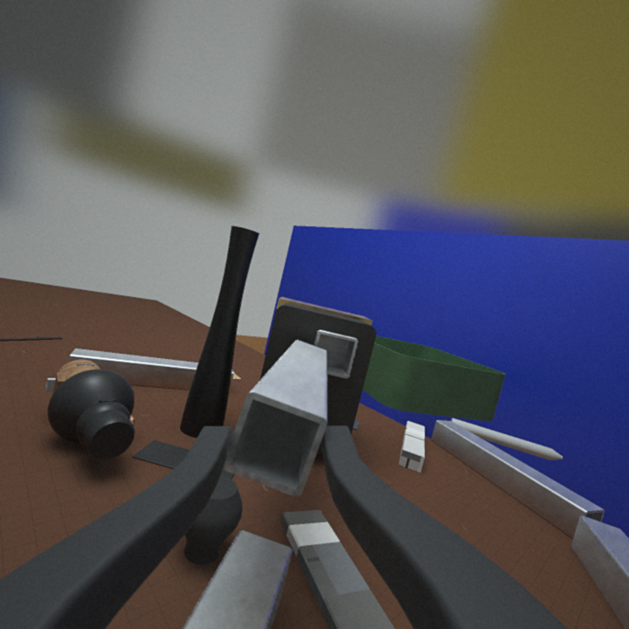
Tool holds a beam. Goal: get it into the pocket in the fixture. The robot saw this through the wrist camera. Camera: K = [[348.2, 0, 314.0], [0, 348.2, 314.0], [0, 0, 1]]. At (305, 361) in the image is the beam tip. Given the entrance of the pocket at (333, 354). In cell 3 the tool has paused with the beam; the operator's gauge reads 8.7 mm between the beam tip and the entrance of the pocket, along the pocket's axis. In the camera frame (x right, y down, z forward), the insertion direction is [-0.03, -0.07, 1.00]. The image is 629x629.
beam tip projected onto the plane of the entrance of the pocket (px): (305, 358)
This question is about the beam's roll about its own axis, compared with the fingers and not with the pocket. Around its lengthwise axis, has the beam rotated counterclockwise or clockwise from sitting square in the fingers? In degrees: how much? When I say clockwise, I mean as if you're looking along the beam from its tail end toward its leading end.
19° clockwise
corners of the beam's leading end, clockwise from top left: (295, 339), (327, 350), (316, 382), (284, 371)
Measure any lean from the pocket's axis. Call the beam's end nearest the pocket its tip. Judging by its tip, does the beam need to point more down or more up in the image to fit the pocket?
up
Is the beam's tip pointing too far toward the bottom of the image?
Yes
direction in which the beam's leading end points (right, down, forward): [0.04, -0.03, 1.00]
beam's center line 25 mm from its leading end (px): (303, 368)
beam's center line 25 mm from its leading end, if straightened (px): (305, 371)
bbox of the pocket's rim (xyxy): [312, 333, 355, 375]
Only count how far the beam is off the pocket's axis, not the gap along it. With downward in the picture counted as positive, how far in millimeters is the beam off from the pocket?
+2 mm
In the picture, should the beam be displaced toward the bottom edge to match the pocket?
No
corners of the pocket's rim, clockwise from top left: (320, 333), (355, 341), (346, 375), (312, 368)
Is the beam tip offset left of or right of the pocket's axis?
left
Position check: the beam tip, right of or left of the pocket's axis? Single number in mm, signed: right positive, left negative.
-17
